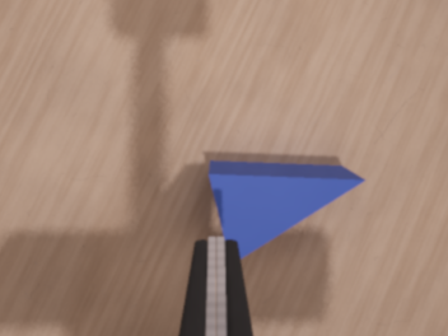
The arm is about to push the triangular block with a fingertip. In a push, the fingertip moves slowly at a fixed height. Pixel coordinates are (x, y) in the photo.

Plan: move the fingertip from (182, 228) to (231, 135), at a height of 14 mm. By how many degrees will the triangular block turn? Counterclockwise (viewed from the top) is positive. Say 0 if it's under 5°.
-31

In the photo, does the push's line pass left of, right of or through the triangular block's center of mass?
Left of it
